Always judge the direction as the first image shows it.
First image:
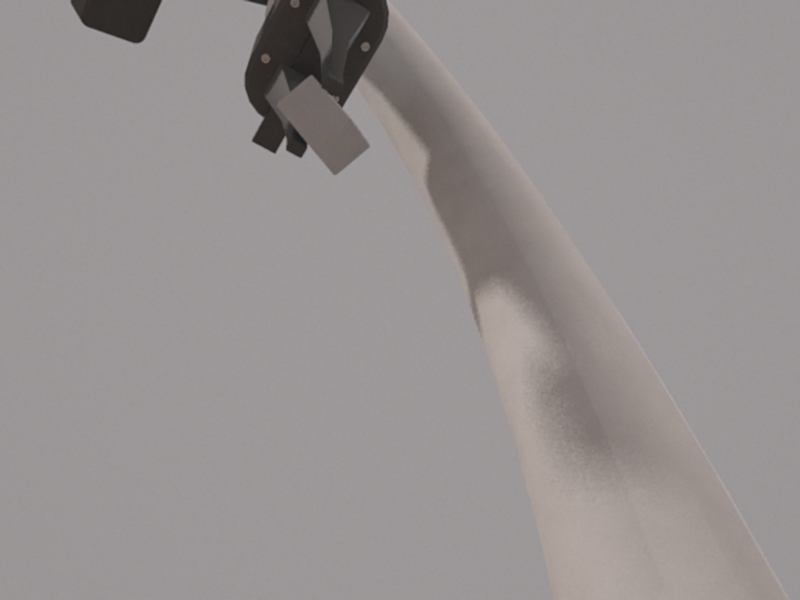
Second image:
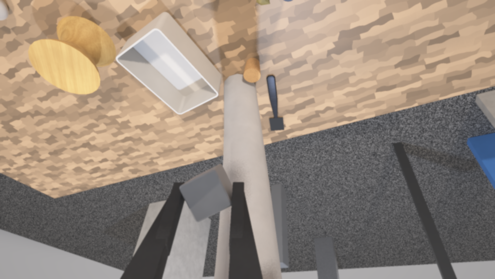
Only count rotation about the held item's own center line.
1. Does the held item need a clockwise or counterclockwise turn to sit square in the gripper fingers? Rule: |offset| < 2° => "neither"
Counterclockwise
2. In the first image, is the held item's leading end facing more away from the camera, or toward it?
Toward
